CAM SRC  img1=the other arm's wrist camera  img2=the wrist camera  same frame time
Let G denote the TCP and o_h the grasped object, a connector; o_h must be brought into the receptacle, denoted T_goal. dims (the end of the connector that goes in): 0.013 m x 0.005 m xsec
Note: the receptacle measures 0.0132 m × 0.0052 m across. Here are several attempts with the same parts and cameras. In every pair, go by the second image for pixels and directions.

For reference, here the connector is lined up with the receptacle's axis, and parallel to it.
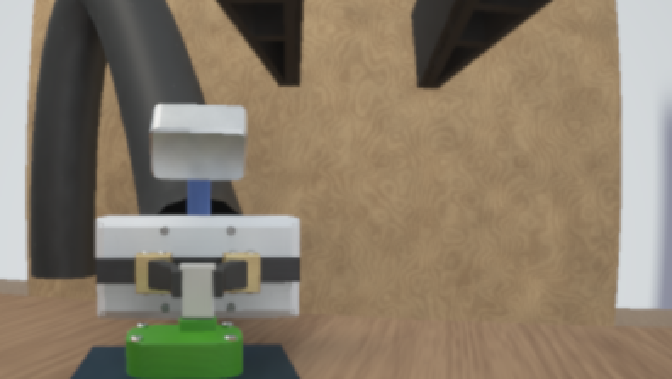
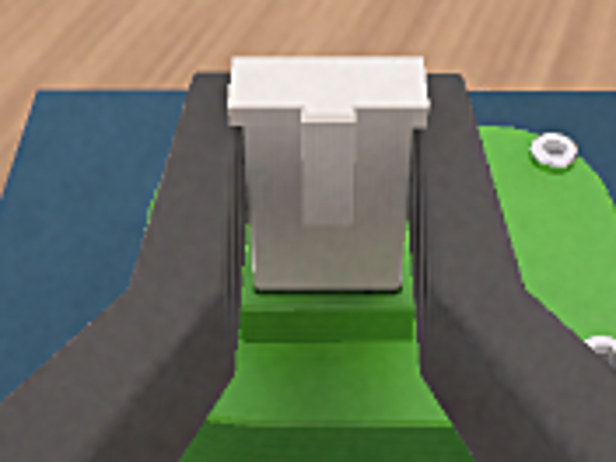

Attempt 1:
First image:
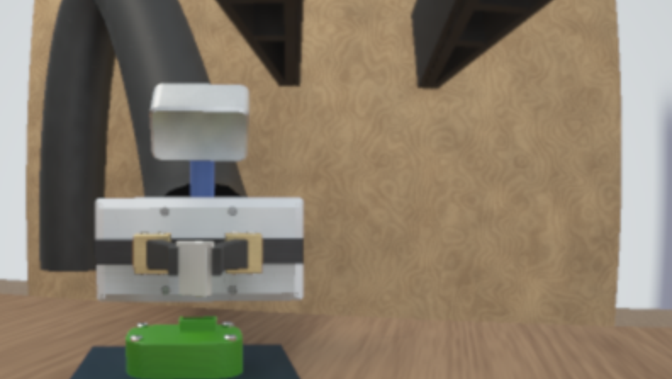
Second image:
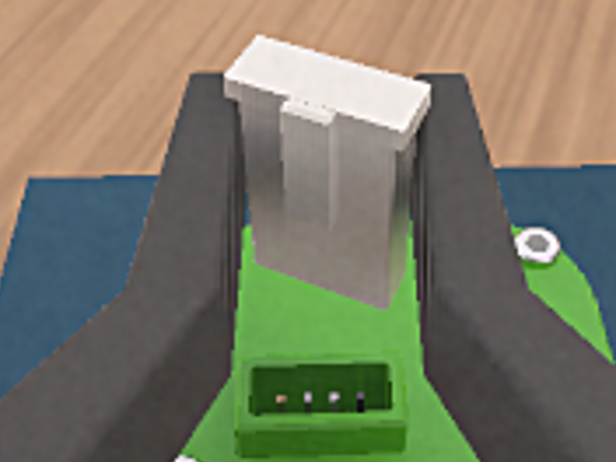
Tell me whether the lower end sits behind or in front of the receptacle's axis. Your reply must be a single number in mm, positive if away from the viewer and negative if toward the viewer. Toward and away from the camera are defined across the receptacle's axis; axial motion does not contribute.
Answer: 5.6
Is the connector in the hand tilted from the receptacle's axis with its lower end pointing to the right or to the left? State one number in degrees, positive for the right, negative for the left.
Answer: 0
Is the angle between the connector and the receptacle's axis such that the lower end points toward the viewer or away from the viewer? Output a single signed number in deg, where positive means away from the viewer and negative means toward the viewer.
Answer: 0
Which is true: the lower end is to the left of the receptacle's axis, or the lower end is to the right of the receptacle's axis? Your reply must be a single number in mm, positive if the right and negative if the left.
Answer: 0.9
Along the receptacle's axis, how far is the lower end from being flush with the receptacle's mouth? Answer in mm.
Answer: 10.8 mm

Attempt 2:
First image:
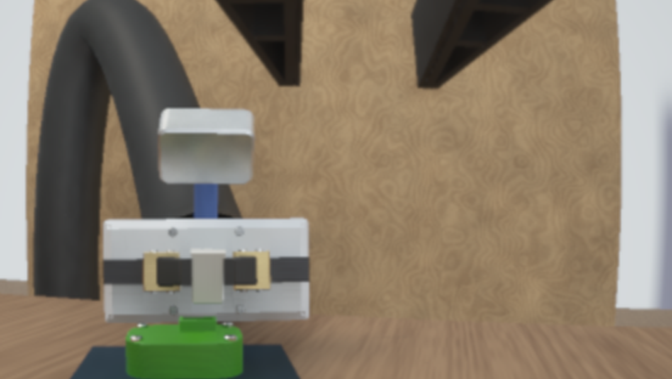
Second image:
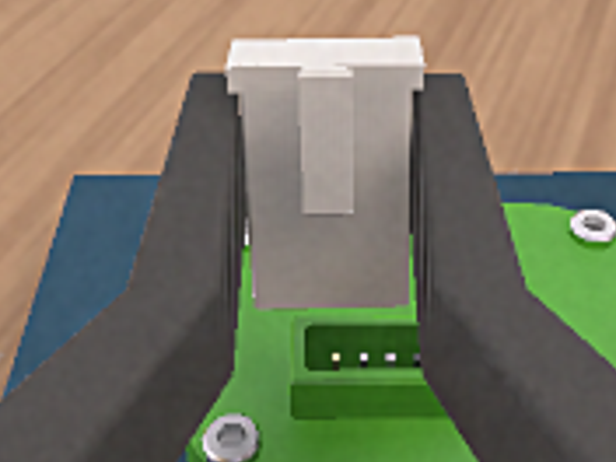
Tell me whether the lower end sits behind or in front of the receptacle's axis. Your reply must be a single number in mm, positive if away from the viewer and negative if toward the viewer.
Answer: -0.3
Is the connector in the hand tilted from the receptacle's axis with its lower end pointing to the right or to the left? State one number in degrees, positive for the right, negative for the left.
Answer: 1
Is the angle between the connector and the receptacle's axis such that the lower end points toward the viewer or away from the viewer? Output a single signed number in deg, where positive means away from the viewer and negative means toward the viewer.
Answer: -12
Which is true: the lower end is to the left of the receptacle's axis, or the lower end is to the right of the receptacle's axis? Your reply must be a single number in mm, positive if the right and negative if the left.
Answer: -4.1
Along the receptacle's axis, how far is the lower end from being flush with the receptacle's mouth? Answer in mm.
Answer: 7.3 mm

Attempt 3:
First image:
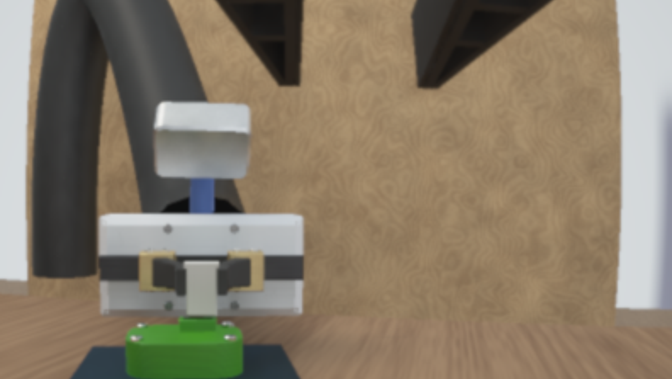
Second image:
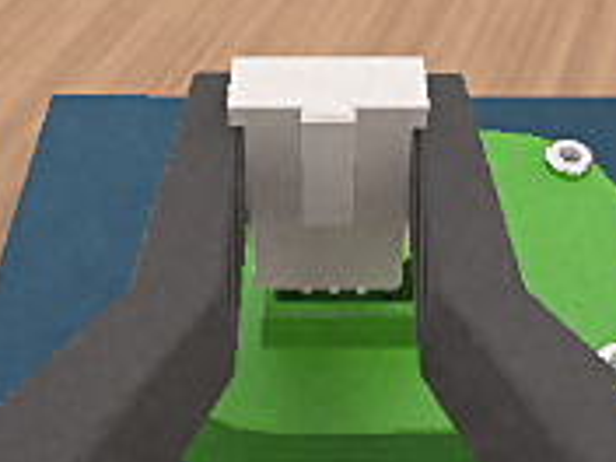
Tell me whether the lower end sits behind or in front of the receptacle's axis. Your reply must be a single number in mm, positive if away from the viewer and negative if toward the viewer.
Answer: 0.0
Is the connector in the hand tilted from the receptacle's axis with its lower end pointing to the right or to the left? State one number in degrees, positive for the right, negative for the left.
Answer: 0
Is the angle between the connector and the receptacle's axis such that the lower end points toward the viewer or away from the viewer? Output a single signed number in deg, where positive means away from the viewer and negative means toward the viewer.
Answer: 0
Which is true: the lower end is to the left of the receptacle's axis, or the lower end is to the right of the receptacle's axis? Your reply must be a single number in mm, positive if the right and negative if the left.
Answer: -1.8
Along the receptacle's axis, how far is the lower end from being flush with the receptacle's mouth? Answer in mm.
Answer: 1.6 mm

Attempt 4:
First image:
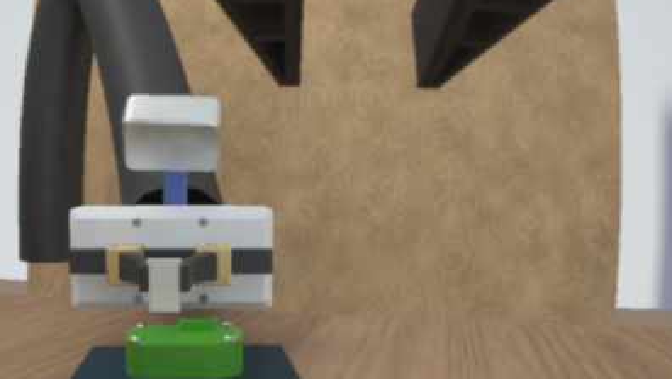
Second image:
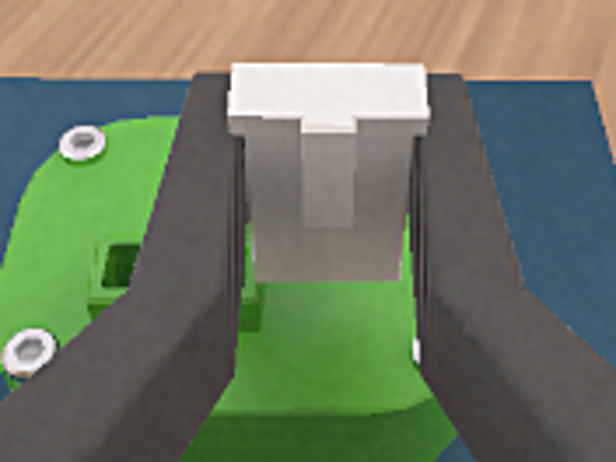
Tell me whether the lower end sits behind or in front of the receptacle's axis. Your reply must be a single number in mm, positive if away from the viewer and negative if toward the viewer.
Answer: -3.3
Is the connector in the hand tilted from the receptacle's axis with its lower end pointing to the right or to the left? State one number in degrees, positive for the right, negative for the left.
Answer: 0
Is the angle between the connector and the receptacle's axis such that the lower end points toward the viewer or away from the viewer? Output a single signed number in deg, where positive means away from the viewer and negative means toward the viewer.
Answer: 2
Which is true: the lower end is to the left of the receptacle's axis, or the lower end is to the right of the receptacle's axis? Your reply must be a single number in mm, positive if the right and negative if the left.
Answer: 13.8
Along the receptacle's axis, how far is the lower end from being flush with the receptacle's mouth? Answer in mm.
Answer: 2.8 mm
